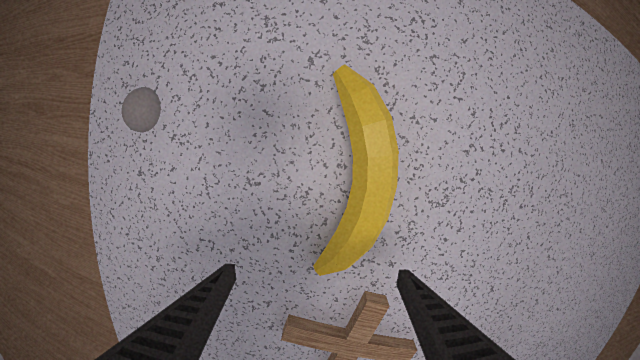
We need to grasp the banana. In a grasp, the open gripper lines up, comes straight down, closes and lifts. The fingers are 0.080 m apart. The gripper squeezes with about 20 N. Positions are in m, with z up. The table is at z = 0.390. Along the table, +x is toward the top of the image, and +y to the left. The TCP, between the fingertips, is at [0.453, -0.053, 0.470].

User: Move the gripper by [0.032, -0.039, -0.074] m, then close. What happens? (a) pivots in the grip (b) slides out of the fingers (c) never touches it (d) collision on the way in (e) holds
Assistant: e

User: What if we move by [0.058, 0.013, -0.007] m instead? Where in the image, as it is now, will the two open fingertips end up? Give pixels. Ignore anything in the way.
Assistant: [202, 152] and [375, 156]

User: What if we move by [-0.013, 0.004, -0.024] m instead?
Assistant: [243, 269] and [379, 274]

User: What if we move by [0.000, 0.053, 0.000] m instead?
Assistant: [147, 262] and [289, 279]

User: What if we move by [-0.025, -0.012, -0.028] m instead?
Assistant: [271, 283] and [399, 285]

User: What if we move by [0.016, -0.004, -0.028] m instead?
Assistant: [252, 222] and [394, 226]

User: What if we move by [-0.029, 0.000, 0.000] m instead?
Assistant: [243, 316] and [390, 320]

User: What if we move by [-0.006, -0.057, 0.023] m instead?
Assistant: [355, 315] and [510, 299]
